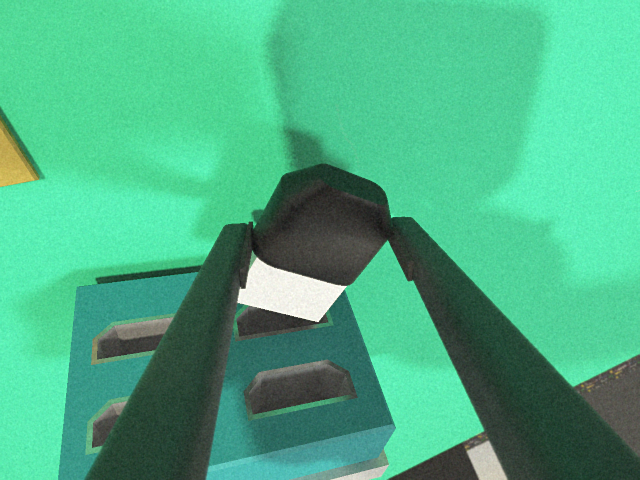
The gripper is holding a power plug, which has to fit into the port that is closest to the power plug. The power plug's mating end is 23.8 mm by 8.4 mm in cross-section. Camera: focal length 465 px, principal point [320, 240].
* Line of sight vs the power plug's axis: 45.2°
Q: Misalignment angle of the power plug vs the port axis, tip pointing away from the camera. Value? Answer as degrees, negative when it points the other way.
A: -5.8
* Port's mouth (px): [281, 315]
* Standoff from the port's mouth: 8 mm
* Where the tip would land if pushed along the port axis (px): [274, 316]
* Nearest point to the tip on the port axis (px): [283, 298]
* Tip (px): [275, 299]
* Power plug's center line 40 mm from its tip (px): [351, 186]
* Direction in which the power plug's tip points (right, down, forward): [-0.46, 0.67, 0.58]
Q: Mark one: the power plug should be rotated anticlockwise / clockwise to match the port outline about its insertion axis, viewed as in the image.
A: anticlockwise
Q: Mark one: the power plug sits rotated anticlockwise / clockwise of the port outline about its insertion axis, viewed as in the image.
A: clockwise
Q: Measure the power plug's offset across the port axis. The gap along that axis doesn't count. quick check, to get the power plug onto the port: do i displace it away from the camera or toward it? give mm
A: away from the camera, 1 mm
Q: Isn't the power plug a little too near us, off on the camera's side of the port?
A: Yes
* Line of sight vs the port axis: 34.1°
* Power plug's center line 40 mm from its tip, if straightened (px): [287, 180]
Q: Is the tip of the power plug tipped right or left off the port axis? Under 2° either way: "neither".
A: Left
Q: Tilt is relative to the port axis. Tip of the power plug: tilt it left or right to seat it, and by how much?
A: Right by 19.8°
